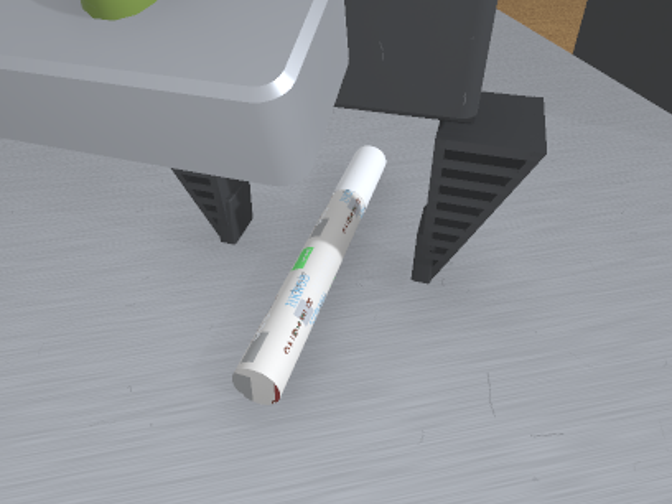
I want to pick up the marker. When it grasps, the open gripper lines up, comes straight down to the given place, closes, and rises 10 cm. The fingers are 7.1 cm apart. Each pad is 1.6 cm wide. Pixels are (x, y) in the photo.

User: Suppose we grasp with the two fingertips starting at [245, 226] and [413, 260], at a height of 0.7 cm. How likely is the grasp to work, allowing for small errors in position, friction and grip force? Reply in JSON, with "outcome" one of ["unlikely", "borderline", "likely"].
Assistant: {"outcome": "likely"}
